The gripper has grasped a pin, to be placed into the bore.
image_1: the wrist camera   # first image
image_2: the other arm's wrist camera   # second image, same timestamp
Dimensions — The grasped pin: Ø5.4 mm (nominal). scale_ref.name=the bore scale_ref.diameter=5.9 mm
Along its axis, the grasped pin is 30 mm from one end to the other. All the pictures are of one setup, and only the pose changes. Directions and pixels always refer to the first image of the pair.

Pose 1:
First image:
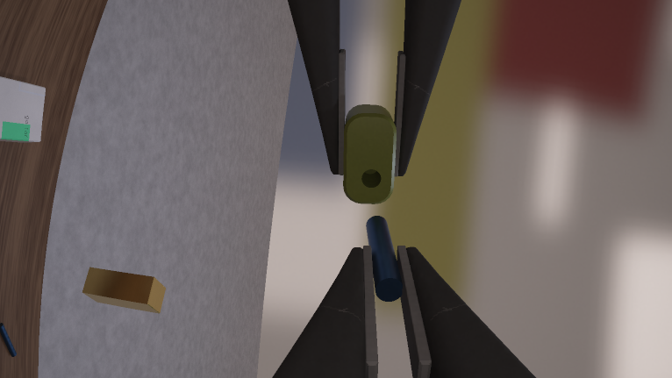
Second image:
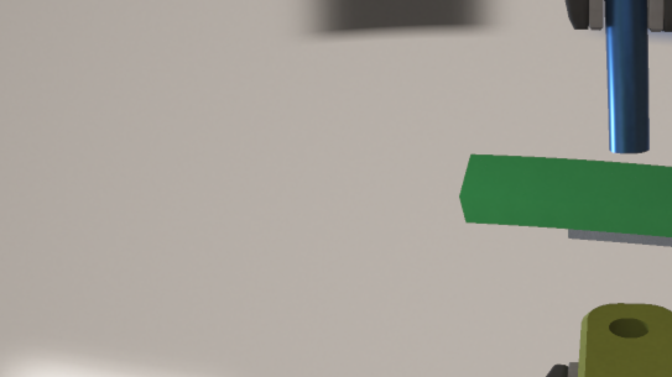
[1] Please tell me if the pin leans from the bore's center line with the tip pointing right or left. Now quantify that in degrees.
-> 3 degrees left
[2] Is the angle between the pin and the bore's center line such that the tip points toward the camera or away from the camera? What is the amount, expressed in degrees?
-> 0 degrees
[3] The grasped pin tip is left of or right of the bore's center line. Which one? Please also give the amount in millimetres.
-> 0 mm
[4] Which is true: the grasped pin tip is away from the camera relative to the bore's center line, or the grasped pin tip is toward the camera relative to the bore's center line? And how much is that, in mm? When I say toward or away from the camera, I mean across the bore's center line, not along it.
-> 4 mm away
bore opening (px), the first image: (371, 178)

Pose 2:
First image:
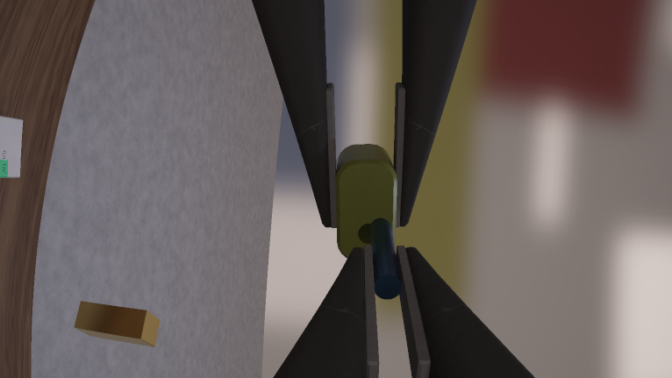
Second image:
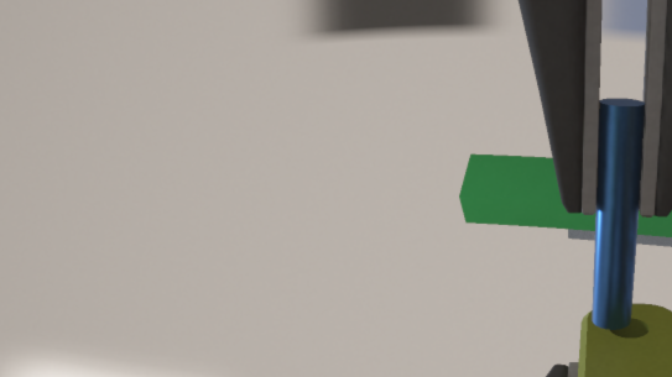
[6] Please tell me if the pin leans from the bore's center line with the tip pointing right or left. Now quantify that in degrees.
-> 1 degree right
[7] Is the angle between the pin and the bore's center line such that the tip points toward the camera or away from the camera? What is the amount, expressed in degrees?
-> 2 degrees away
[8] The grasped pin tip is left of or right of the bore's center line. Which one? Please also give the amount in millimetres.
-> 3 mm right
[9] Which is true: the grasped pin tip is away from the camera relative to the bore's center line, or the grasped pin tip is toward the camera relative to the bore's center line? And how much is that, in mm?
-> 3 mm toward
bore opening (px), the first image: (369, 233)

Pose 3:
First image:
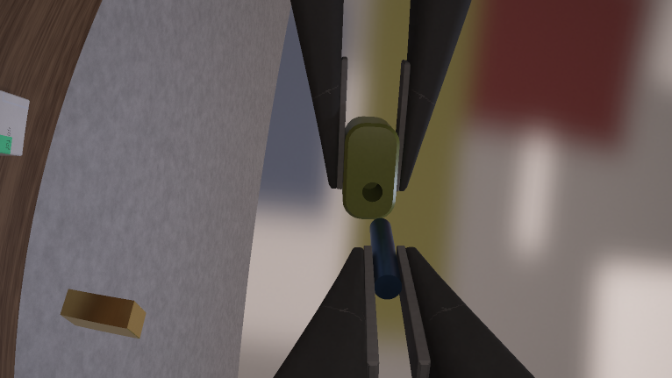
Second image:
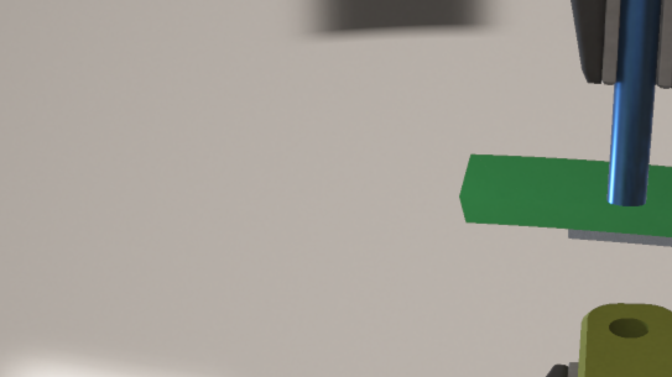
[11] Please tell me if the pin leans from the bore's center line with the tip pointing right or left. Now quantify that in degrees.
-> 3 degrees right
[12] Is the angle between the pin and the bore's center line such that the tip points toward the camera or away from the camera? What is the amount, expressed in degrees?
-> 0 degrees
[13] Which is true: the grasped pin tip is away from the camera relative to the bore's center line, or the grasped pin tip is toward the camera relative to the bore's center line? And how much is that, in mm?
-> 4 mm away
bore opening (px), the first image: (372, 192)

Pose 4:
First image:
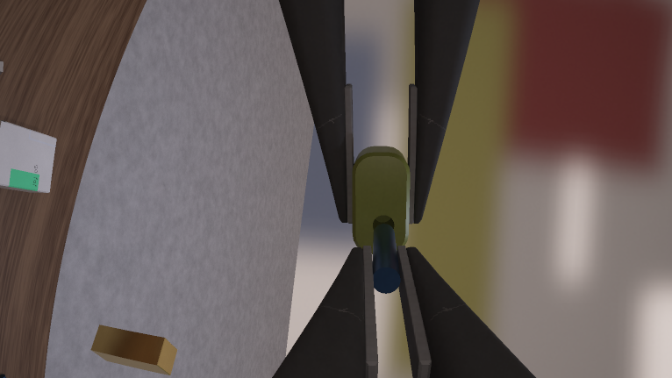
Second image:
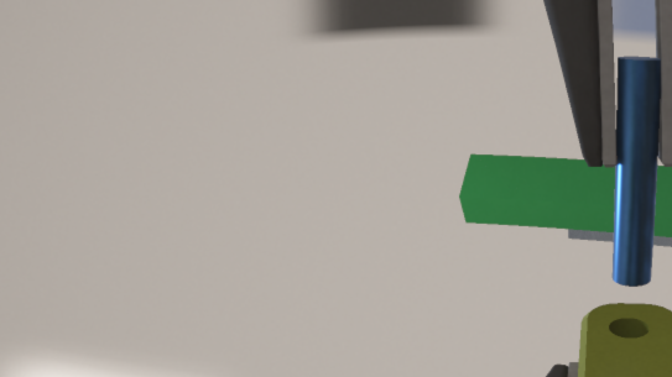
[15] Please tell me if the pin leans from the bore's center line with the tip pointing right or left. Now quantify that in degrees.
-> 0 degrees
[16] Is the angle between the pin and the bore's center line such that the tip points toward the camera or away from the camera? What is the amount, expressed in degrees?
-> 0 degrees
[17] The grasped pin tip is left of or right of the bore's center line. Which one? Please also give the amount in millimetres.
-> 0 mm
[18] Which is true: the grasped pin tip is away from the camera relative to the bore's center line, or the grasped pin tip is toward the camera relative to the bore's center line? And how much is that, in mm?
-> 0 mm
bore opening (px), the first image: (383, 225)
